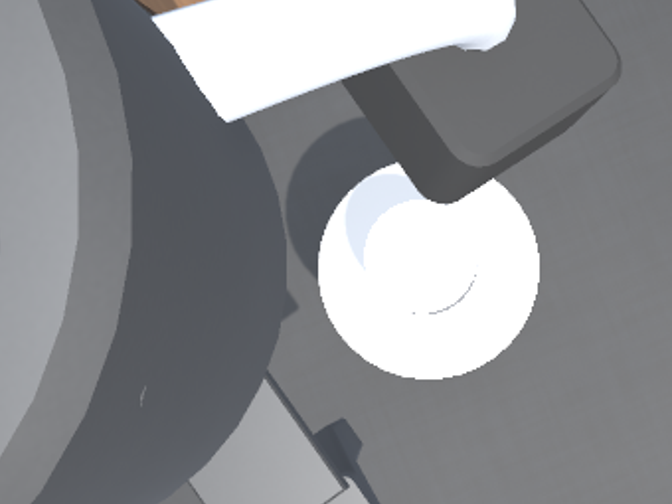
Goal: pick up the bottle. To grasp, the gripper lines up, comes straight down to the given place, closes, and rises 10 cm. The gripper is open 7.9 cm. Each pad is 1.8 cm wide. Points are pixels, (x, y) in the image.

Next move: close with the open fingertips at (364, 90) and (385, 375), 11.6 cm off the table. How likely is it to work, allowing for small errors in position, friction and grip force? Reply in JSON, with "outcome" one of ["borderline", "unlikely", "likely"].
{"outcome": "borderline"}
